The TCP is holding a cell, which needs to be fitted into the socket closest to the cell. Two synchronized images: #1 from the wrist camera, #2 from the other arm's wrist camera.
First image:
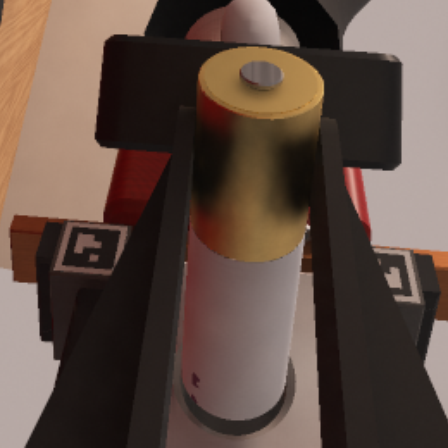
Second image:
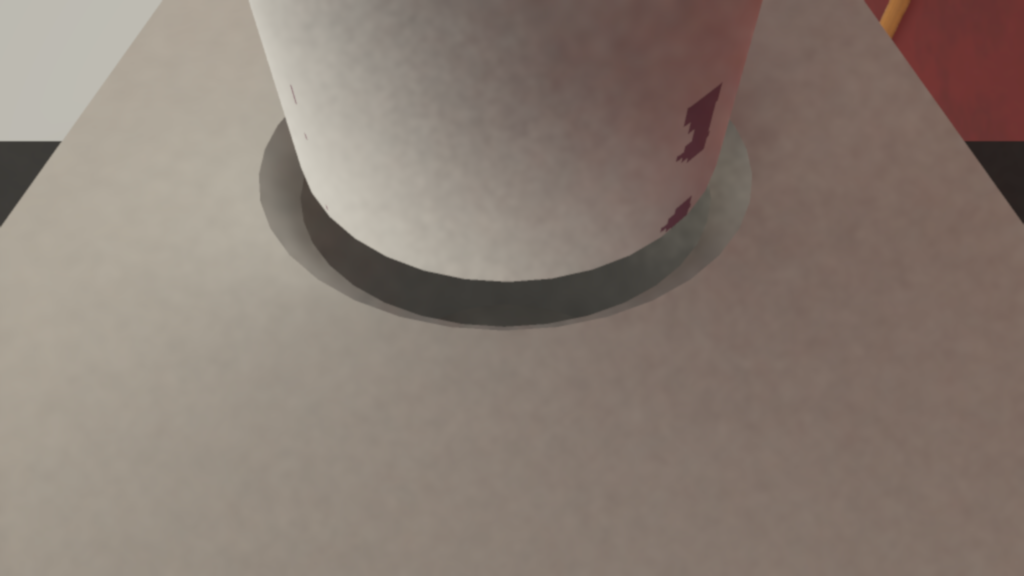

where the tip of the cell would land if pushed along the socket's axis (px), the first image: (232, 376)
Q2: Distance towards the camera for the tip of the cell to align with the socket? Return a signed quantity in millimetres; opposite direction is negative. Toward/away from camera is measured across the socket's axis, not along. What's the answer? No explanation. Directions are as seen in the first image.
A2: -0.2
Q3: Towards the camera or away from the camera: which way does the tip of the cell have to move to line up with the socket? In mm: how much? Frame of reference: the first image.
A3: away, 0.2 mm
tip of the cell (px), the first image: (233, 372)
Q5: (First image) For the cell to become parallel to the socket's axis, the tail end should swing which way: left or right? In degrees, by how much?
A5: 0°
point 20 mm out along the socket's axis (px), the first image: (239, 314)
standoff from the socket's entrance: 1.5 mm
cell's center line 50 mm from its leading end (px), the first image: (251, 174)
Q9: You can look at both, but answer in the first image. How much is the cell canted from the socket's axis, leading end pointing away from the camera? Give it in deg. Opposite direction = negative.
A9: -7
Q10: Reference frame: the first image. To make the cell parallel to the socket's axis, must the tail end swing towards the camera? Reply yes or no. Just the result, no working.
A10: yes
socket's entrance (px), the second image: (505, 149)
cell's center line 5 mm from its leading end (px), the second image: (507, 37)
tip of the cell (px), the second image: (508, 122)
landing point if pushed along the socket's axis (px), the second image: (508, 146)
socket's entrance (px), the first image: (233, 375)
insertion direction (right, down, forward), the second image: [0.00, 0.70, 0.72]
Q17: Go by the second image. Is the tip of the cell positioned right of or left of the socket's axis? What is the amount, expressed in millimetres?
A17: right, 0.2 mm
